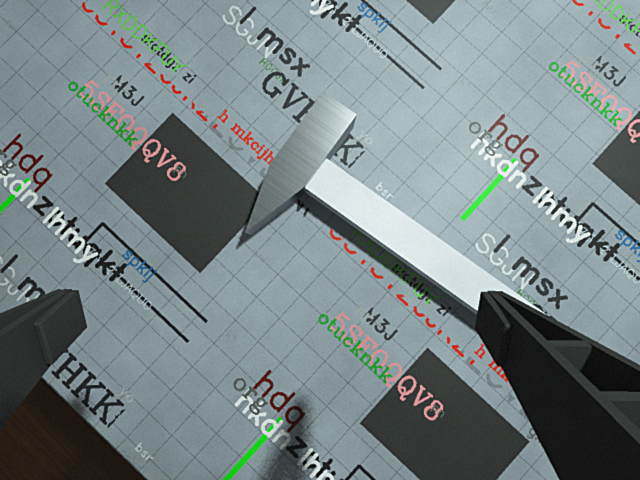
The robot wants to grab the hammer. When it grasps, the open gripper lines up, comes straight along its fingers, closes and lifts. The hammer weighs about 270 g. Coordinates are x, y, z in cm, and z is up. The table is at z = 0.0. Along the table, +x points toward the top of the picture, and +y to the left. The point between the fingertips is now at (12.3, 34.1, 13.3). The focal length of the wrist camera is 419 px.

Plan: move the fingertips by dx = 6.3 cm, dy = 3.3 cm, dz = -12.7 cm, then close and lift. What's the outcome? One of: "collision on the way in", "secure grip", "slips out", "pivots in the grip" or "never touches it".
collision on the way in
